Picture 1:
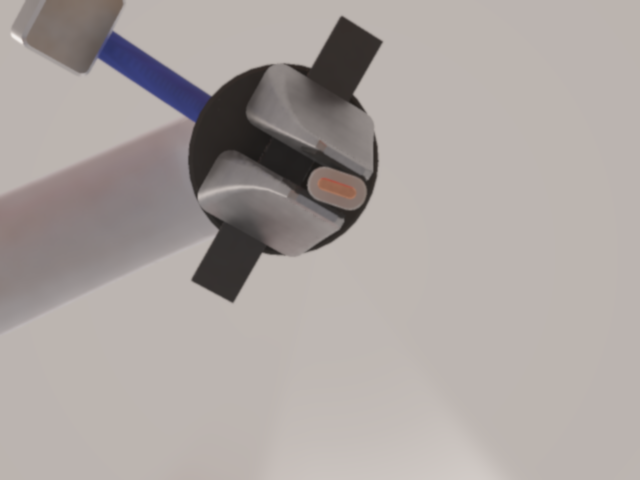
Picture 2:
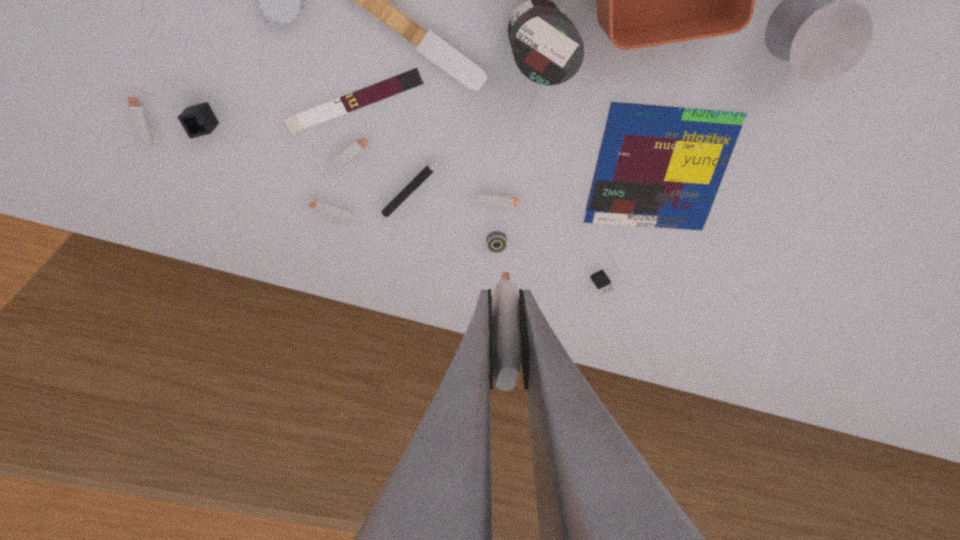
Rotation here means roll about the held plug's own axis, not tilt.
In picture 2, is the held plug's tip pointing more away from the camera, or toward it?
Away
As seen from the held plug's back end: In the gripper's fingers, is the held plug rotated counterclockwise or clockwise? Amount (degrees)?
Clockwise, 11 degrees
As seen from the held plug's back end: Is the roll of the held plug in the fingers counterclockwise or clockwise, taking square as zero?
Clockwise
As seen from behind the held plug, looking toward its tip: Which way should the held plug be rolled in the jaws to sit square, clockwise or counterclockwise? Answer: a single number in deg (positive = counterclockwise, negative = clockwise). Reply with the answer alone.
11
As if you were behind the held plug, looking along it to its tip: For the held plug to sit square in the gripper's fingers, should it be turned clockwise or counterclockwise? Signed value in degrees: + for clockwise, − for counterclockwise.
-11
